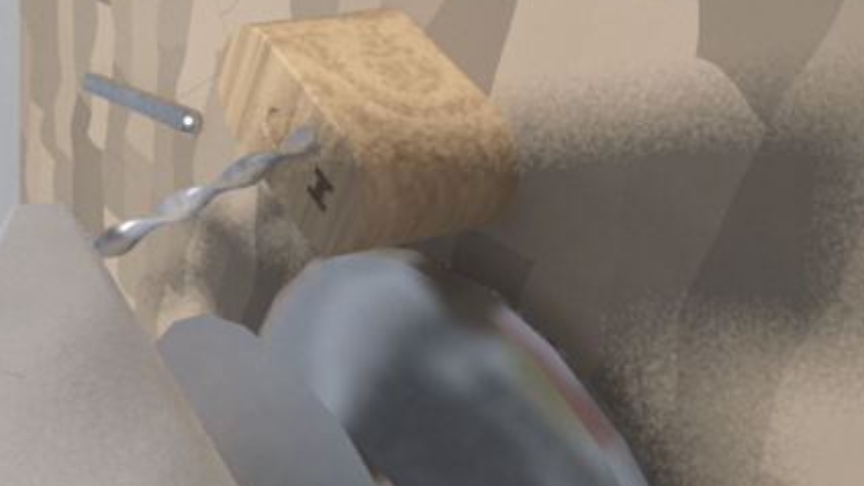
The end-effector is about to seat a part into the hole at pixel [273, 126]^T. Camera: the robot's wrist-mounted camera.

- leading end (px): (312, 137)
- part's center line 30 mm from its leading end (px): (116, 240)
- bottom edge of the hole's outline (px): (276, 143)
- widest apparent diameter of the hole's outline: 36 px
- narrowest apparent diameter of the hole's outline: 19 px
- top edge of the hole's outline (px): (270, 108)
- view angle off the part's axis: 65 degrees
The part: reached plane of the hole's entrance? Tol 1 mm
yes
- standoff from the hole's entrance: 1 mm
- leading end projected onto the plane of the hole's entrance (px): (316, 136)
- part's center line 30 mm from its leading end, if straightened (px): (102, 171)
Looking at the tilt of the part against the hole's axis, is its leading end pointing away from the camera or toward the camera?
toward
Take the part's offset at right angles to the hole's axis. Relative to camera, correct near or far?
Far
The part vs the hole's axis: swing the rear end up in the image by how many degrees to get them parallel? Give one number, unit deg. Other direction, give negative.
17
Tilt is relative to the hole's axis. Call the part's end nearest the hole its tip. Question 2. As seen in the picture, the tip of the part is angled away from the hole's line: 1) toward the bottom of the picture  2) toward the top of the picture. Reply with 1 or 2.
2
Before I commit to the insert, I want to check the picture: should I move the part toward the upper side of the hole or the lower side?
Move it toward the upper side in the picture.
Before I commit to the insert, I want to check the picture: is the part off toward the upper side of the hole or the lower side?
It's off toward the lower side in the picture.
